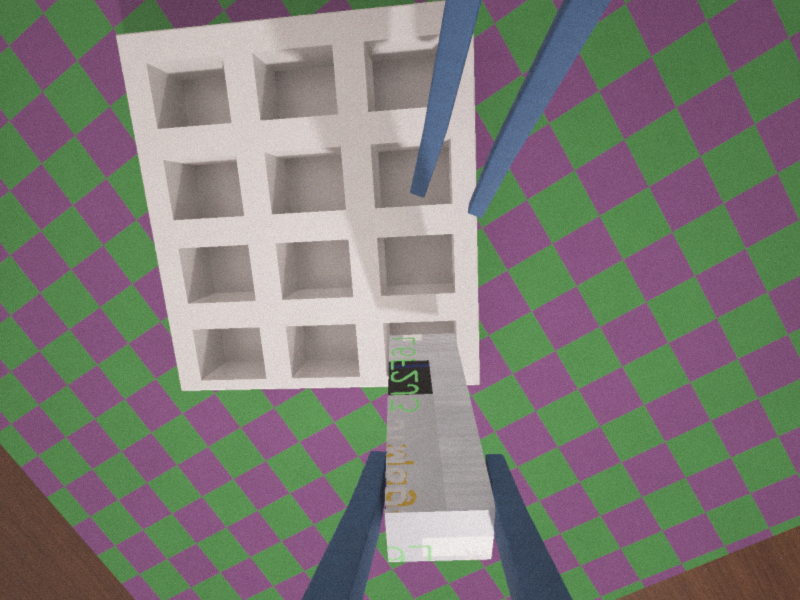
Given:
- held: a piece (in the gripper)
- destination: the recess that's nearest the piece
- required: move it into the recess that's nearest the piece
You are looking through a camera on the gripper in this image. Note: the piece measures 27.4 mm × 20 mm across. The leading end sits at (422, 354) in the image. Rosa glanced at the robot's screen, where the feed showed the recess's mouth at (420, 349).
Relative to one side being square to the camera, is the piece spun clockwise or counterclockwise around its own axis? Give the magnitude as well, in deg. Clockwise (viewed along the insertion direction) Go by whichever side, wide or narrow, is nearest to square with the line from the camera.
4° clockwise
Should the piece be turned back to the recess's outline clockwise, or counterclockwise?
counterclockwise
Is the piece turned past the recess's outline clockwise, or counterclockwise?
clockwise
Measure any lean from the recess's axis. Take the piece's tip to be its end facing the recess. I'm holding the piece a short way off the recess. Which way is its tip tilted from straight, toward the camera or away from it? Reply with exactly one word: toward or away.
toward
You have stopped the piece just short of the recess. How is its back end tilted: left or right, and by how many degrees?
Right, 6°
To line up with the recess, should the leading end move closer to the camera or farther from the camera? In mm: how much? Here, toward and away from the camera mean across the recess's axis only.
4 mm farther
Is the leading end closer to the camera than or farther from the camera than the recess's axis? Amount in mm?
4 mm closer
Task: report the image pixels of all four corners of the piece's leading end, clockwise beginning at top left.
(389, 335), (454, 333), (453, 371), (391, 373)
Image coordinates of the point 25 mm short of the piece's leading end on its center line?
(425, 392)
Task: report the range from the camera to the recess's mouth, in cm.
19.8 cm
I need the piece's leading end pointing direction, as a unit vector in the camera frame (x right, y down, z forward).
[-0.01, -0.46, 0.89]
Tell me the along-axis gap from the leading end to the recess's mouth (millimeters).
17
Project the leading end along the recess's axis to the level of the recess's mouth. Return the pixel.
(423, 341)
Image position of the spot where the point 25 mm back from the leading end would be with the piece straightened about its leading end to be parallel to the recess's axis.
(420, 377)
